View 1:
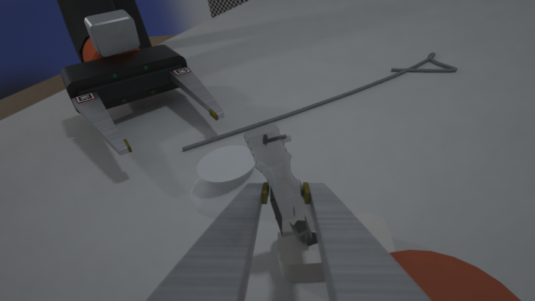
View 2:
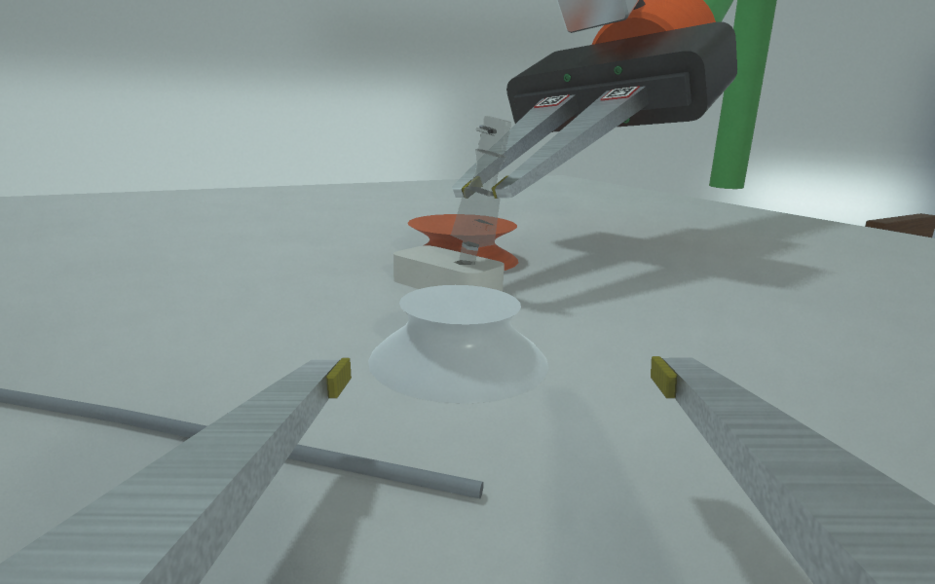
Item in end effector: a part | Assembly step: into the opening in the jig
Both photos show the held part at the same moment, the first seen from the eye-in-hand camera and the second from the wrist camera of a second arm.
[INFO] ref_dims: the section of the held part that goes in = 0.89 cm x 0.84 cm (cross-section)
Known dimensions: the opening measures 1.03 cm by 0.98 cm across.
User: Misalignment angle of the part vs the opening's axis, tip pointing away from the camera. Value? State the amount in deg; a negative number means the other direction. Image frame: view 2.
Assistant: 4

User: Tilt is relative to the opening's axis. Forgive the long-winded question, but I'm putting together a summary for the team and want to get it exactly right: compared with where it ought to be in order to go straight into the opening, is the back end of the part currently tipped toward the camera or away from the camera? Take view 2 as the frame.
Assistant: Toward

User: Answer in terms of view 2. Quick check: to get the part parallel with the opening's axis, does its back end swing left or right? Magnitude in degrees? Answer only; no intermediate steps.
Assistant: Left, 10°

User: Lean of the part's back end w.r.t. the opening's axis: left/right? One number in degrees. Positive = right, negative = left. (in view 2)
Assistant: 10

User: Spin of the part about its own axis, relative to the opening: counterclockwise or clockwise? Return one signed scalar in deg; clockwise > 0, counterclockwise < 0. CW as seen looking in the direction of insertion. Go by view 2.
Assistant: 0

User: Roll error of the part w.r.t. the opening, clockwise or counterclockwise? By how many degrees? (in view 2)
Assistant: 0°

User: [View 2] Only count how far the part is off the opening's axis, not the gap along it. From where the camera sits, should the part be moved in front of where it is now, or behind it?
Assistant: behind
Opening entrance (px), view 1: [310, 238]
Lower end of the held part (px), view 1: [305, 237]
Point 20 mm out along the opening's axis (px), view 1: [307, 211]
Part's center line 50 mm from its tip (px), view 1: [276, 169]
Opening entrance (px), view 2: [463, 262]
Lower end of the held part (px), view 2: [467, 261]
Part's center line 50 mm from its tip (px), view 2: [488, 164]
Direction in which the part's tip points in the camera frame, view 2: [-0.19, 0.91, 0.38]
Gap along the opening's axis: 1 mm
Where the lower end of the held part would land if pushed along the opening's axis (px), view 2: [467, 263]
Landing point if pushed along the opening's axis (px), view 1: [305, 238]
